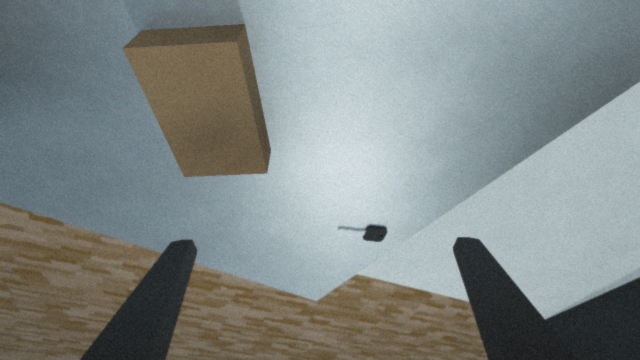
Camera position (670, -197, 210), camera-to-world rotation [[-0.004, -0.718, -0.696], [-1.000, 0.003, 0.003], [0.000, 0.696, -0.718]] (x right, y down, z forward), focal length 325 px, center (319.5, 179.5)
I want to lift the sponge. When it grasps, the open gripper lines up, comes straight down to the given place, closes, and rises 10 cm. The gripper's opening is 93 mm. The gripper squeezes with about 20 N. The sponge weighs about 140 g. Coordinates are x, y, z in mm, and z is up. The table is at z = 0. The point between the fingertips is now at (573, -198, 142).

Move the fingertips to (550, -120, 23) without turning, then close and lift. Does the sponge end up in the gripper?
Yes.
